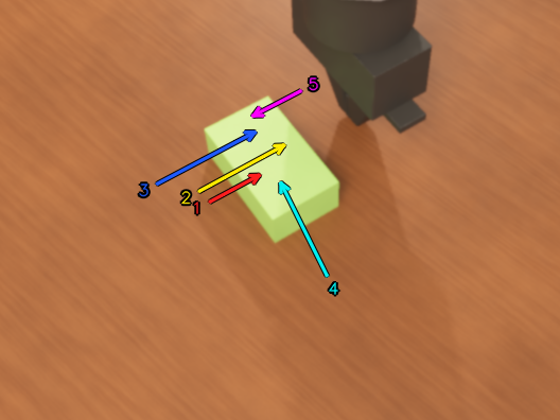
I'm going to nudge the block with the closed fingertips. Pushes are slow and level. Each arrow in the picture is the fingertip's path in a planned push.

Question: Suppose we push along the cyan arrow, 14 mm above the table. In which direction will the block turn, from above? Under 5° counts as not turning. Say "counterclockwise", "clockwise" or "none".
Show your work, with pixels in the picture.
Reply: The push goes from (326, 275) to (280, 183).
In the picture, it goes mostly up.
The center of mass is at (271, 167).
The push's line passes through the center of mass.
Pushing up, through the center of mass, slides it with almost no turn.
Answer: none
